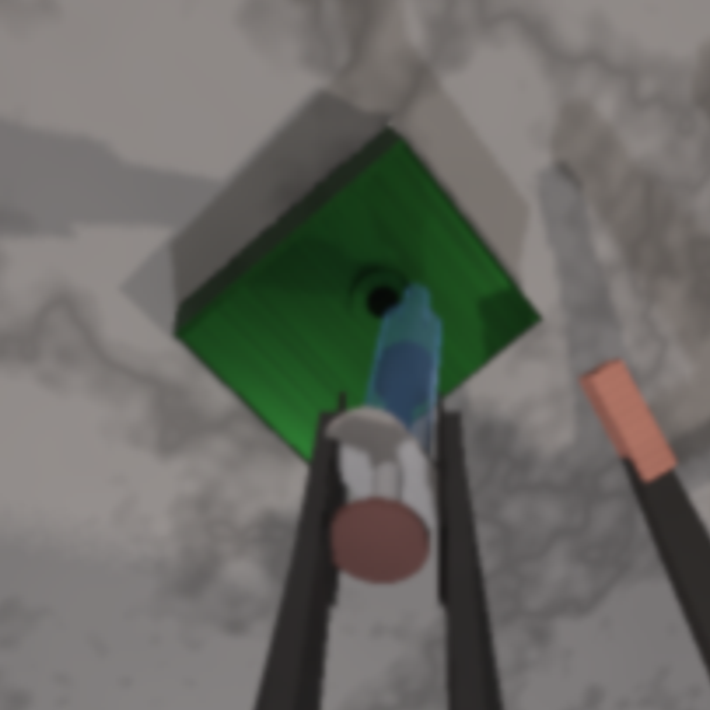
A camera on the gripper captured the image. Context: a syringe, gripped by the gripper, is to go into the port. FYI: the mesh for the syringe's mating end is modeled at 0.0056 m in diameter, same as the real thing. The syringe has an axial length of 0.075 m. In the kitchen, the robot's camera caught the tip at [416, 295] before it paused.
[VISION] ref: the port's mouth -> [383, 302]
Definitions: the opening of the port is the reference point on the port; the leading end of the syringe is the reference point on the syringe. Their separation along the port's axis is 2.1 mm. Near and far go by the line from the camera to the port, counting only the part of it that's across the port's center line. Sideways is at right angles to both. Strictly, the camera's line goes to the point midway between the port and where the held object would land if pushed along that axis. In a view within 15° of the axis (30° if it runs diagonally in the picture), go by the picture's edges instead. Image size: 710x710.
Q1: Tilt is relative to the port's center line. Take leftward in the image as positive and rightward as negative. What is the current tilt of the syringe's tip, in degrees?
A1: -16°

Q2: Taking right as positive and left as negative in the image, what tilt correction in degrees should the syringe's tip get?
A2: -16°

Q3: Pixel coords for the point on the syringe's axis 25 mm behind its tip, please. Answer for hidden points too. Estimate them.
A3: [407, 355]

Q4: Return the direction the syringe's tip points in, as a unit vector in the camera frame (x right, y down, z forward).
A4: [0.06, -0.51, 0.86]

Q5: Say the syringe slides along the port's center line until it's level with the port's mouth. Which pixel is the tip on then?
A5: [414, 292]

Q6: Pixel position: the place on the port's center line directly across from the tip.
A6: [384, 305]
